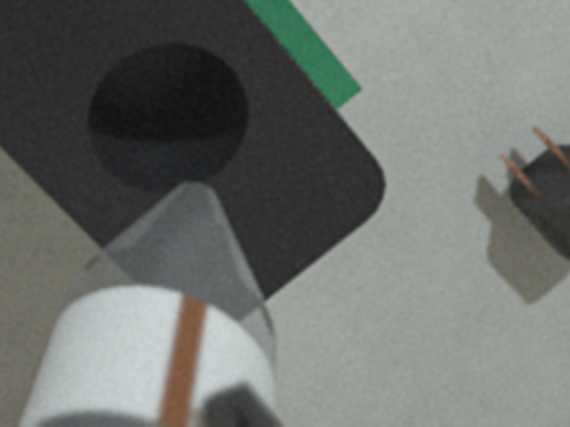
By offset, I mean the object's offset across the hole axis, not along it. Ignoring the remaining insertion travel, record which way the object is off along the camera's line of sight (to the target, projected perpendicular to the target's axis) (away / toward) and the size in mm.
Away, 1 mm
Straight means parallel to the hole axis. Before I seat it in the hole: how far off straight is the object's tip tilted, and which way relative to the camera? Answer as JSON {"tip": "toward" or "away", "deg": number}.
{"tip": "toward", "deg": 2.0}
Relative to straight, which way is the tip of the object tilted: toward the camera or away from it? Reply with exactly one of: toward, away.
toward
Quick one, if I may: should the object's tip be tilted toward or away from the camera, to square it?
Away
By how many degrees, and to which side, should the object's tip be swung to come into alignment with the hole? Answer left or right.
21.1 degrees, left
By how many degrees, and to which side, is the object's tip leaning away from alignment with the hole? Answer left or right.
21.1 degrees, right
